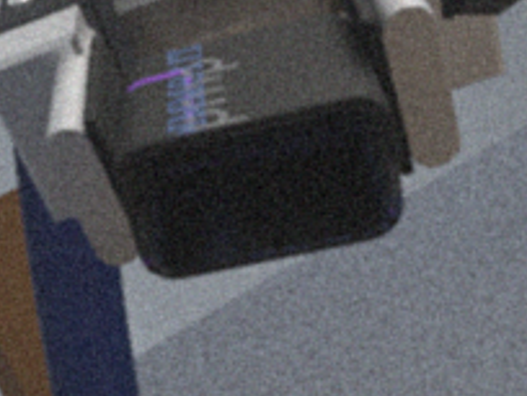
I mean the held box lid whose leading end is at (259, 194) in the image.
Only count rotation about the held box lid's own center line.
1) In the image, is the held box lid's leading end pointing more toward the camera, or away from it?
toward

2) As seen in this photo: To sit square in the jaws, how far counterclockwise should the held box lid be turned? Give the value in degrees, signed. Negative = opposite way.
6

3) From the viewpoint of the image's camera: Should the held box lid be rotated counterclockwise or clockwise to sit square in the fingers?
counterclockwise
